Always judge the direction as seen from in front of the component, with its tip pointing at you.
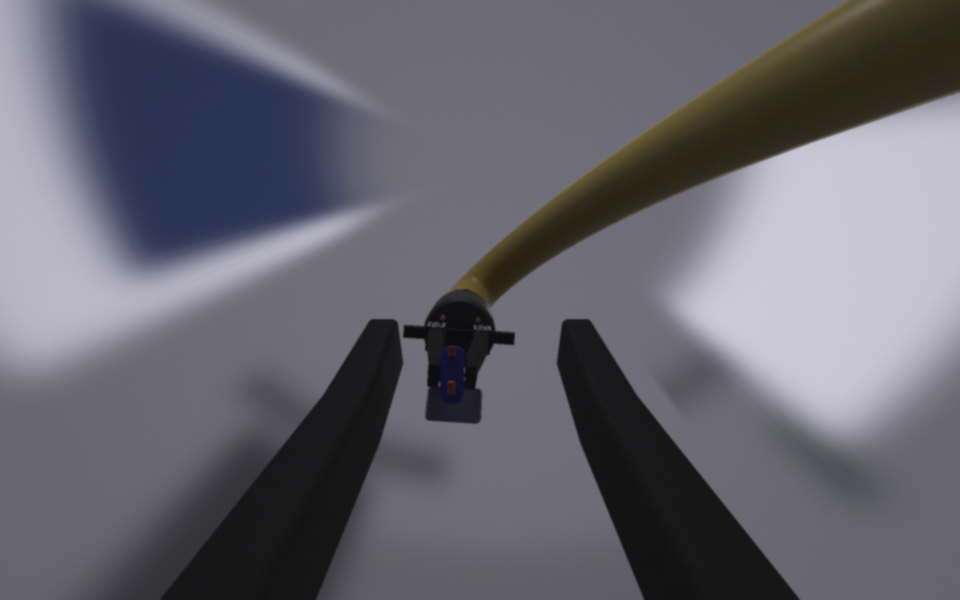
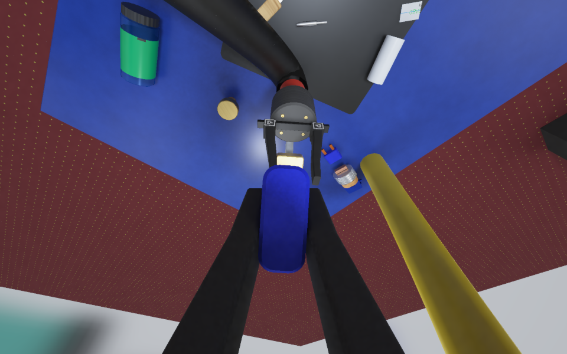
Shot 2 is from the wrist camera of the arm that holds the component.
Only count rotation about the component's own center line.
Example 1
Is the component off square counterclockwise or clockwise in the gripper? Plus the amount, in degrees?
3° counterclockwise
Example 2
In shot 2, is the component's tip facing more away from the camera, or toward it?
Away
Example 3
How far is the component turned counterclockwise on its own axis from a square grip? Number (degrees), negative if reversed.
3
